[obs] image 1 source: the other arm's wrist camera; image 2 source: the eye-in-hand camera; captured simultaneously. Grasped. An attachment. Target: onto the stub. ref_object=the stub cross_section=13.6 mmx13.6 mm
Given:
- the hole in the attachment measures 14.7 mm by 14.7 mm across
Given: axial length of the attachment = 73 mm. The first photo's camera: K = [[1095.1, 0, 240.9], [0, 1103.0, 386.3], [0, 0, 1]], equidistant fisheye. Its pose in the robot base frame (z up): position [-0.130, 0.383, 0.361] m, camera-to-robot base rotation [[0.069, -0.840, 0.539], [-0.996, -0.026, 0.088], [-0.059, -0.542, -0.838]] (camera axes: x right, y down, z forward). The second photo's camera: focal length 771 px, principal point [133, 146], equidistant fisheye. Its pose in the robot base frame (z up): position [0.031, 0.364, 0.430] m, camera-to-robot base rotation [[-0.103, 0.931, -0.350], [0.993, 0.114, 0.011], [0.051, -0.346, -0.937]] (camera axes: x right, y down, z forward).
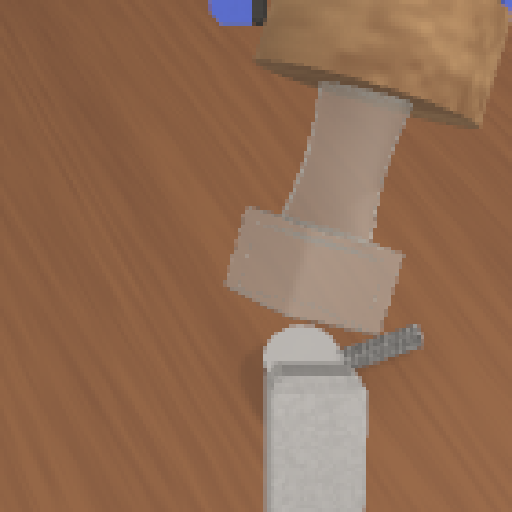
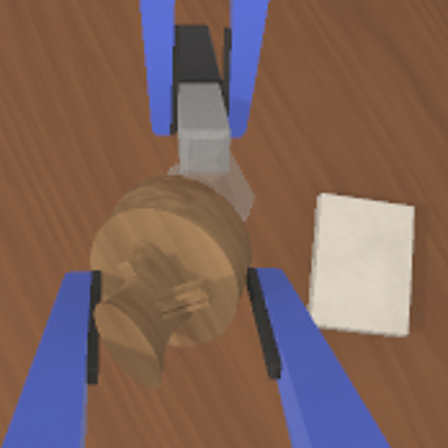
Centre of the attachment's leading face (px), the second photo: [213, 182]
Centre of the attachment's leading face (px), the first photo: [300, 310]
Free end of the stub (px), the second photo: [205, 155]
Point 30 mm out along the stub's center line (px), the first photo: [316, 155]
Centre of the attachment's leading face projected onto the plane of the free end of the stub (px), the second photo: [211, 169]
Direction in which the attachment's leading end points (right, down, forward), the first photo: [-0.28, 0.94, 0.20]
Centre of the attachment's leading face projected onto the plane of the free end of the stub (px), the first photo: [300, 362]
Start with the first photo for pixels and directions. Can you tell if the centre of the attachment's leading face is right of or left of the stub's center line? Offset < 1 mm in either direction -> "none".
Left
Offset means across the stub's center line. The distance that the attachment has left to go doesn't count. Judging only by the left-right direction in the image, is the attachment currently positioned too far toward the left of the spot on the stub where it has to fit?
Yes
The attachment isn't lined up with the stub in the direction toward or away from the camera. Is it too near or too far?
Too far
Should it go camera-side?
Yes.
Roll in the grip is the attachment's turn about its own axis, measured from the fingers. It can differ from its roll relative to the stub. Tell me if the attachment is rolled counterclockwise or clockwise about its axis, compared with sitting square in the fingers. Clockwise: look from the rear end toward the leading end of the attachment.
Counterclockwise
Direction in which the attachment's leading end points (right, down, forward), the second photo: [0.31, -0.40, 0.87]
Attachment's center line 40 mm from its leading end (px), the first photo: [379, 44]
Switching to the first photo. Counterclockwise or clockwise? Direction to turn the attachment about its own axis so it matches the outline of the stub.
Clockwise
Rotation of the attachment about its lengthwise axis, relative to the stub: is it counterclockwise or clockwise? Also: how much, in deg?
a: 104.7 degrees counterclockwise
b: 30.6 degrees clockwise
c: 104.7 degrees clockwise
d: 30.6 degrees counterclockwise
d
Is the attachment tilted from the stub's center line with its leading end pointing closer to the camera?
Yes
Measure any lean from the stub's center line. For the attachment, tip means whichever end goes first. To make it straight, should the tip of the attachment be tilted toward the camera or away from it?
The tip should be tilted 1.8° away from the camera.
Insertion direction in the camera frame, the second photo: [0.02, -0.41, 0.91]
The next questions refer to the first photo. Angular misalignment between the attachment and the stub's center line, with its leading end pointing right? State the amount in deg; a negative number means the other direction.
-16.4
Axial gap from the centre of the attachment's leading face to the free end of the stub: 7.7 mm
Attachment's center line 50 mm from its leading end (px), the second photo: [161, 283]
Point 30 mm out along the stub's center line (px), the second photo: [212, 207]
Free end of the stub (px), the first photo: [315, 369]
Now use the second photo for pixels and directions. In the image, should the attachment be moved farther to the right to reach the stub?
No
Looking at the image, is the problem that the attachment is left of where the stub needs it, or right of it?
It's right of it.
